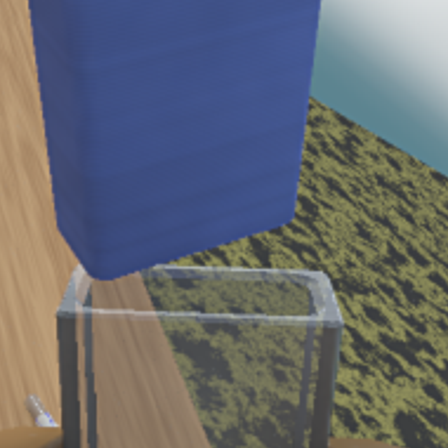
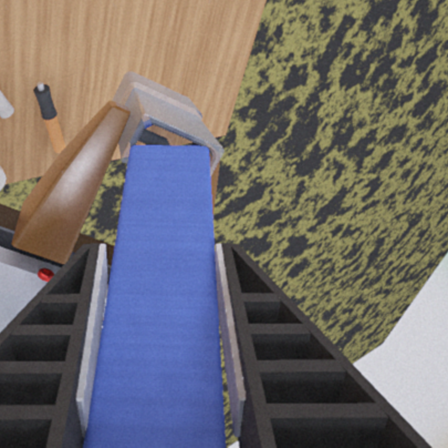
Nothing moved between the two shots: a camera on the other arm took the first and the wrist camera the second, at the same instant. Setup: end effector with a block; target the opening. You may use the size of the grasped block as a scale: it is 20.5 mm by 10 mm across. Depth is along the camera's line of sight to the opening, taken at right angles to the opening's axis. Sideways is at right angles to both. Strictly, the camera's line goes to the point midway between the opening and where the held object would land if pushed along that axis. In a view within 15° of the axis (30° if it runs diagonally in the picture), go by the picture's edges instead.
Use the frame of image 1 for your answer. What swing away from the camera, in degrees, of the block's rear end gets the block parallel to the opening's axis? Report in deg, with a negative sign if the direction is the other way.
21.8

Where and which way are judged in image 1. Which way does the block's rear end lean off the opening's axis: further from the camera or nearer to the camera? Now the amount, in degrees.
21.8 deg nearer

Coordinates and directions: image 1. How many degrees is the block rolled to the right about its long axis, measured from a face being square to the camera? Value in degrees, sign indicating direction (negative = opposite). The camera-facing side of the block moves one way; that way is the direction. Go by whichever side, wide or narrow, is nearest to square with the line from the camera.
26.3

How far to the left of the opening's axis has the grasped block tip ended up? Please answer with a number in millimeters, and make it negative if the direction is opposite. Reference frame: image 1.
2.4

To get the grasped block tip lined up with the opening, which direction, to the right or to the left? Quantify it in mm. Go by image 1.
2.4 mm right

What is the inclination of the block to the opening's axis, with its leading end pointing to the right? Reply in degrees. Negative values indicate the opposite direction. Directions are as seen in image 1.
0.7

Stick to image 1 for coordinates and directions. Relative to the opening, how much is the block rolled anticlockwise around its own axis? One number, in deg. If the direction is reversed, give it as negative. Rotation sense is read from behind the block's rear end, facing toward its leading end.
28.5

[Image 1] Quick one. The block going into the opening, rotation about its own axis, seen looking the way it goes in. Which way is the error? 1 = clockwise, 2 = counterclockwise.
2
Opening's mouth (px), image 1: [200, 289]
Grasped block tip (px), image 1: [176, 221]
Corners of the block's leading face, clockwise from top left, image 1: [51, 221], [248, 163], [301, 221], [94, 287]
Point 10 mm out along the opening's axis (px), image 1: [204, 179]
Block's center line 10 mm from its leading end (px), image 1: [176, 118]
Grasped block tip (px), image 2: [169, 160]
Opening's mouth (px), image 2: [173, 155]
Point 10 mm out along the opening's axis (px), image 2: [179, 169]
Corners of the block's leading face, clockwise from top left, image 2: [129, 144], [209, 145], [207, 175], [131, 173]
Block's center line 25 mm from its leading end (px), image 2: [165, 234]
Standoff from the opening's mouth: 6.3 mm
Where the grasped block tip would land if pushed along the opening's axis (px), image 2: [165, 151]
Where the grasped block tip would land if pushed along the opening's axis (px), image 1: [175, 288]

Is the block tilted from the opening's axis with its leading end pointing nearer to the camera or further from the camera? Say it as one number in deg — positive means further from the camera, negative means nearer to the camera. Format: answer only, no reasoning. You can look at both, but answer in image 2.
-14.3

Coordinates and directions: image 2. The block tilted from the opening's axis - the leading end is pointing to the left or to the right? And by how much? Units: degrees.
16.7 deg right

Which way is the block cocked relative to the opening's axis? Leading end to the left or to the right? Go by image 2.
Right
